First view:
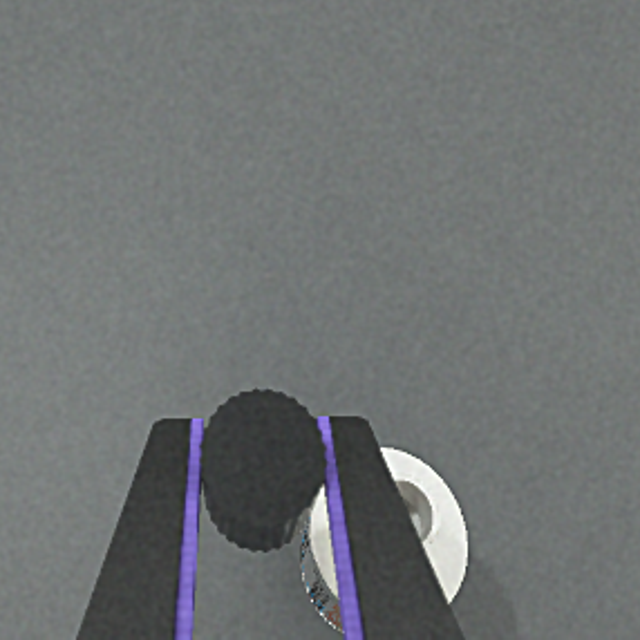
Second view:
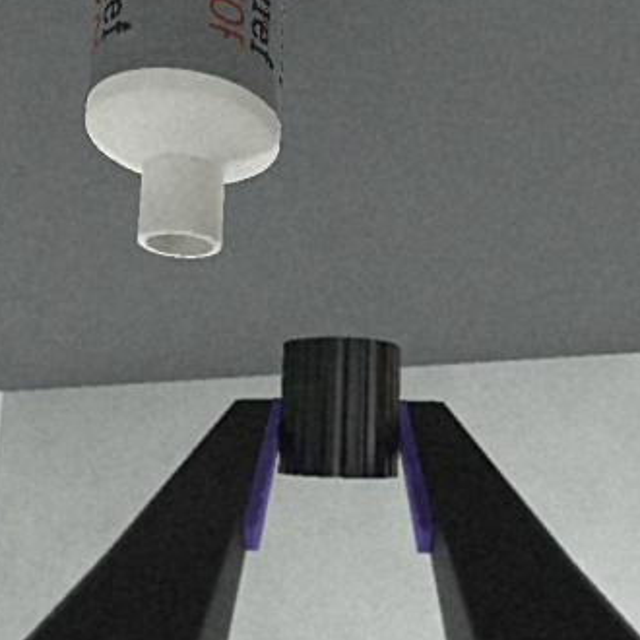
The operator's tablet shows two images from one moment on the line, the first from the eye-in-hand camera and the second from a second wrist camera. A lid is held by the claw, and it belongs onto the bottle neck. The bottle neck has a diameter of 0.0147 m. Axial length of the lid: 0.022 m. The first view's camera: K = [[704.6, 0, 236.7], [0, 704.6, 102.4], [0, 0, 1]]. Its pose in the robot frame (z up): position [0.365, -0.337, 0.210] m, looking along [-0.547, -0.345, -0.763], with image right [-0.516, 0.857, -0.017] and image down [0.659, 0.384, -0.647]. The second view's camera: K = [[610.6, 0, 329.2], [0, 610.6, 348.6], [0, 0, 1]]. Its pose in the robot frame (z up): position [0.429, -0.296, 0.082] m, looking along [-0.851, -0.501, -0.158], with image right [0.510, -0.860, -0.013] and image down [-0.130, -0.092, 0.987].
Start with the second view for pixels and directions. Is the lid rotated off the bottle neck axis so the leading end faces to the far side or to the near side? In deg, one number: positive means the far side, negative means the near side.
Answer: -1

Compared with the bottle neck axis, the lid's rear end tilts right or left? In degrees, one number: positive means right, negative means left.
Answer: -1

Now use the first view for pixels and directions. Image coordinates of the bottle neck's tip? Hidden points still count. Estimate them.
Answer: [403, 512]

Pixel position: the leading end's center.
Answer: [259, 487]

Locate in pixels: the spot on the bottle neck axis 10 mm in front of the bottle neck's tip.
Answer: [411, 501]

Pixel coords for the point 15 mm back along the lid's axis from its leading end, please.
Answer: [261, 465]

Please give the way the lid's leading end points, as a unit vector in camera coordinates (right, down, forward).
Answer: [0.00, 0.65, 0.76]

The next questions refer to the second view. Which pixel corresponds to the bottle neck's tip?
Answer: [180, 245]

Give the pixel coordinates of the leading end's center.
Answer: [341, 346]

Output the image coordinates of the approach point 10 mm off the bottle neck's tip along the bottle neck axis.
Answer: [177, 299]

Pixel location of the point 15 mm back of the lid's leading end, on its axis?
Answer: [339, 432]

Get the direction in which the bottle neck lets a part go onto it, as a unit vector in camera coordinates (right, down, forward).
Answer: [0.01, -0.99, 0.16]

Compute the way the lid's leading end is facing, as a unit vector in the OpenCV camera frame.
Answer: [0.03, -0.99, 0.15]

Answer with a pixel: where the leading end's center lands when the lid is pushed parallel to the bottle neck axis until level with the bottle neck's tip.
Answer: [342, 249]

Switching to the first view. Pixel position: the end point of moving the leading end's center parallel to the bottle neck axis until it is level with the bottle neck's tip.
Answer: [258, 507]

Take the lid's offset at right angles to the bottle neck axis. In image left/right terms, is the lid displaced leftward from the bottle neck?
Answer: Yes

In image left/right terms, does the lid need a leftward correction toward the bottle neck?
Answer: No
